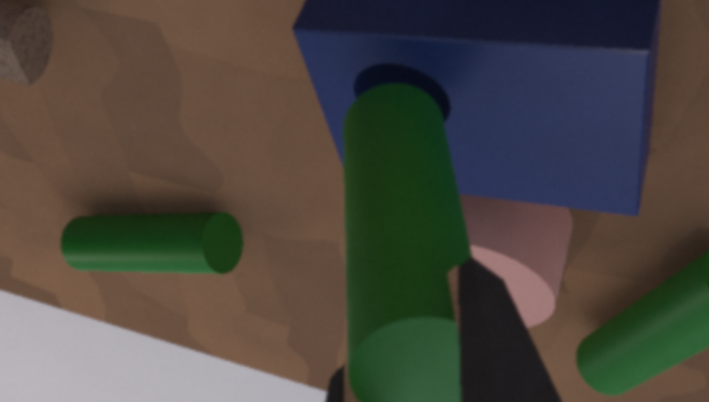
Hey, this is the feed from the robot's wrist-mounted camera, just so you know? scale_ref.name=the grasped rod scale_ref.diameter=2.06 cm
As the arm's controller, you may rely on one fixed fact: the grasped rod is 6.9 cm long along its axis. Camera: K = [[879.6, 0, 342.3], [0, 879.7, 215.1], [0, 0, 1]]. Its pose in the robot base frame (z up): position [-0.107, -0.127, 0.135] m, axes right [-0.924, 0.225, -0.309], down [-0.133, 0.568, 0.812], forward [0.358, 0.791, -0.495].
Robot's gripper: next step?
Swing the grasped rod's tail end 13° left and 27° to the far side, pivoting on its tip. Shift the grasped rod 0.5 mm left and 1.8 mm to the far side. Then slide it straight in.

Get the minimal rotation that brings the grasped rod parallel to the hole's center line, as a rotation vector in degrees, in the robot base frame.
[-19, 23, 0]

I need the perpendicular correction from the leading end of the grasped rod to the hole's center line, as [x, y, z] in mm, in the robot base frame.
[1.2, 1.4, 0.0]

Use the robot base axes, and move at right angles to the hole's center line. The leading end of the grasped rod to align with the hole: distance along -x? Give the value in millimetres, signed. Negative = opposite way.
-1.2

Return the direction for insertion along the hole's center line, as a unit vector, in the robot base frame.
[0.00, 0.00, -1.00]

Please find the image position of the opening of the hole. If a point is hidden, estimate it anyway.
(401, 99)

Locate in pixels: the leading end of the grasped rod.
(393, 129)

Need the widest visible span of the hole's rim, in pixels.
101

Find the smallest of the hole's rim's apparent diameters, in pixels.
63

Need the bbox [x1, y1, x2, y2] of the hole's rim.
[353, 63, 450, 131]

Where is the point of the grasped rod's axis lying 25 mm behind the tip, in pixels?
(401, 197)

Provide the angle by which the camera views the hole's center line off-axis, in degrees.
52

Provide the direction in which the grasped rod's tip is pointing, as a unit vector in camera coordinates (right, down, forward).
[-0.01, -0.57, 0.82]

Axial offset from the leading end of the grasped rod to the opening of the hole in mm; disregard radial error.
9.4 mm

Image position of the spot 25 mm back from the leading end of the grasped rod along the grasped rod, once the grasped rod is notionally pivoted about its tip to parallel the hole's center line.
(356, 229)

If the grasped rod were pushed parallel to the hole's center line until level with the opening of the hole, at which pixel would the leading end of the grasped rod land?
(405, 94)
